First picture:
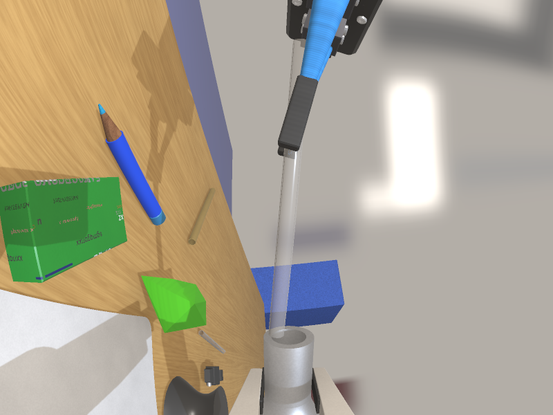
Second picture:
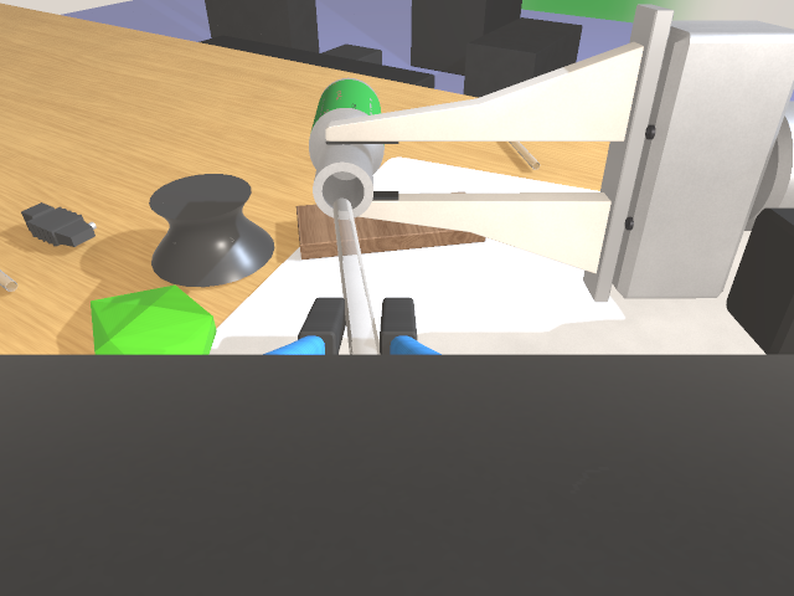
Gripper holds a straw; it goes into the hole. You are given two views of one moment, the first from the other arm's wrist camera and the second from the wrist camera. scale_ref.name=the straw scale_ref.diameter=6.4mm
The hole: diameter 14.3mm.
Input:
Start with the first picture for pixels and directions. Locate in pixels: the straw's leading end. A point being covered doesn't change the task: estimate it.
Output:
(276, 334)
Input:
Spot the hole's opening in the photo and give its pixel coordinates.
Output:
(288, 336)
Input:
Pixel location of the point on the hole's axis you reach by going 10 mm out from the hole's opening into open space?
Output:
(289, 314)
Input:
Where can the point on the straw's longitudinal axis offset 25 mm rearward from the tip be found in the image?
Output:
(281, 278)
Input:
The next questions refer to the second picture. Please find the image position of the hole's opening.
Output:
(343, 191)
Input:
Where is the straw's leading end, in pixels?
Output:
(342, 207)
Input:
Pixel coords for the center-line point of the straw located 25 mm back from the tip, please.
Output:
(346, 232)
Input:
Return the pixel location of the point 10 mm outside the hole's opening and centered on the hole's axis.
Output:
(342, 203)
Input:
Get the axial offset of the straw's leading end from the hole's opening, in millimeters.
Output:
1
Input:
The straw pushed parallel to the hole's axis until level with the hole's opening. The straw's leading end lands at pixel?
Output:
(342, 206)
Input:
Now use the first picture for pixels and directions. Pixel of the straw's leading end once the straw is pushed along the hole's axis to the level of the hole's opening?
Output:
(276, 335)
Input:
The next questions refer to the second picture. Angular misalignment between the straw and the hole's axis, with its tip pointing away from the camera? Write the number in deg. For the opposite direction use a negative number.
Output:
5
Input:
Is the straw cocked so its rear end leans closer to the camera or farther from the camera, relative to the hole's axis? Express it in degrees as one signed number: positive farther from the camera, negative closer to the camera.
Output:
-5
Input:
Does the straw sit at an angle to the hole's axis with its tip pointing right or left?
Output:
Left
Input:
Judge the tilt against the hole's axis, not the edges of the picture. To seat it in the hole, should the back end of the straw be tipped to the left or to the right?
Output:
left
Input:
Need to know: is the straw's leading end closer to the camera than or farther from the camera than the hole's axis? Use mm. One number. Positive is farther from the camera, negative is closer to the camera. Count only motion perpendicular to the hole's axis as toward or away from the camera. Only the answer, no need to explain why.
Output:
5
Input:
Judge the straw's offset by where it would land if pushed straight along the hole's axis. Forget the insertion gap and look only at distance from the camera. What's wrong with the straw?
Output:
Too far from the camera.
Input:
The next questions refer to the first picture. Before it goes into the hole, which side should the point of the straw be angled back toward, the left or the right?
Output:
It should be angled back toward the right.
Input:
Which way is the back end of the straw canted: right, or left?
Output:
It's canted right.
